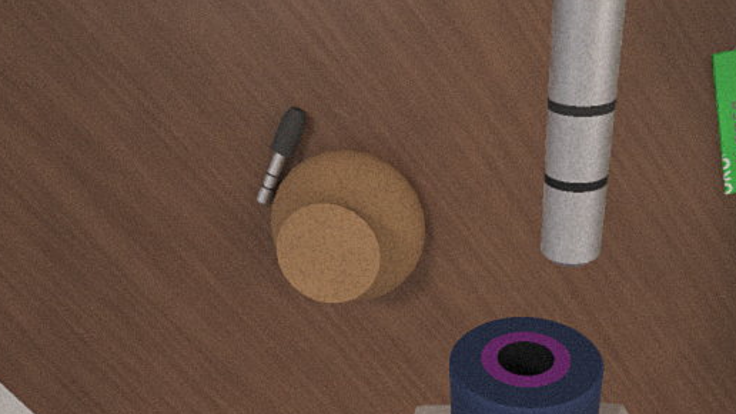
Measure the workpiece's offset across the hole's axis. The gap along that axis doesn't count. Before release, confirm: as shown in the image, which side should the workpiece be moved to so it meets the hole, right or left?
Left

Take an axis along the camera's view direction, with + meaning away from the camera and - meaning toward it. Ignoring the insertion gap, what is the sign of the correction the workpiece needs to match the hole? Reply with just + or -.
+

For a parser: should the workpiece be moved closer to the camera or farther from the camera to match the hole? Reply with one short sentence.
It should be moved farther from the camera.

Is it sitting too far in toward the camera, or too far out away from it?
Too far in toward the camera
